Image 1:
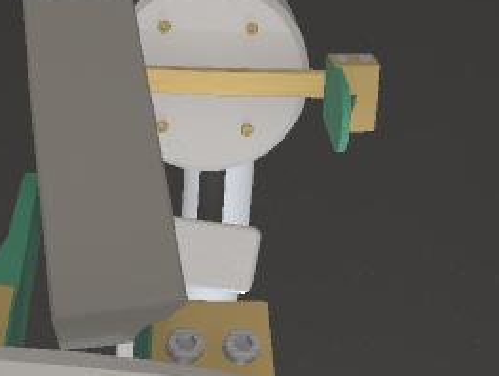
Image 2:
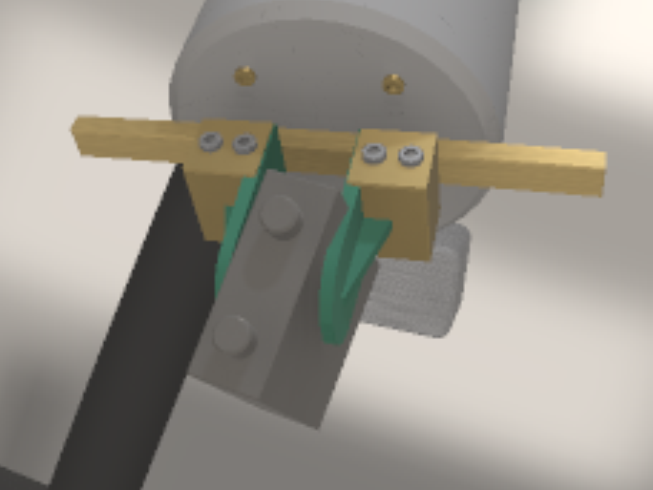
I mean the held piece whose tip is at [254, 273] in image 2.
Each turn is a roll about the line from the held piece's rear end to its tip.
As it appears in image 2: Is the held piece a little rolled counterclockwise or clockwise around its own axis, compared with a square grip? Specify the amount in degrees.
clockwise, 12°
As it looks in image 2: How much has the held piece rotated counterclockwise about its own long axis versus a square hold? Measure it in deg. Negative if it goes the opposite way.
-12
